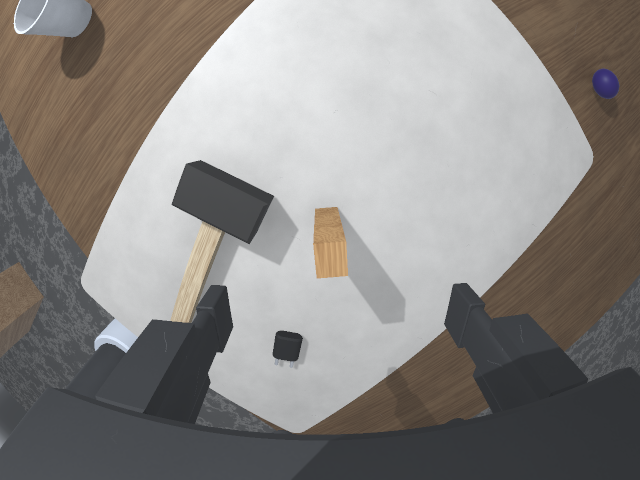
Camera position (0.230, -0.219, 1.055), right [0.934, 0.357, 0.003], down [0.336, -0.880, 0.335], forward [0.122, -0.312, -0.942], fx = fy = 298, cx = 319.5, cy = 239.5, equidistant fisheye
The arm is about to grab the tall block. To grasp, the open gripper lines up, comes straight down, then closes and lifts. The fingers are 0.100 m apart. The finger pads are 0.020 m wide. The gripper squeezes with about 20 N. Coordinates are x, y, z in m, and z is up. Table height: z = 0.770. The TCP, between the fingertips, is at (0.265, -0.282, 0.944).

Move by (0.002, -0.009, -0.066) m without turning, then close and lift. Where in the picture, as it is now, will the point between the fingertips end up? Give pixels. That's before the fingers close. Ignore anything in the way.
(332, 265)

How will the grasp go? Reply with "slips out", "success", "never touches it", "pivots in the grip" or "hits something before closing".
never touches it

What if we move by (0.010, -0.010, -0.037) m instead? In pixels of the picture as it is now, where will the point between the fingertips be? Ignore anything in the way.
(346, 292)

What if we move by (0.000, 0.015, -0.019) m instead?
(351, 262)
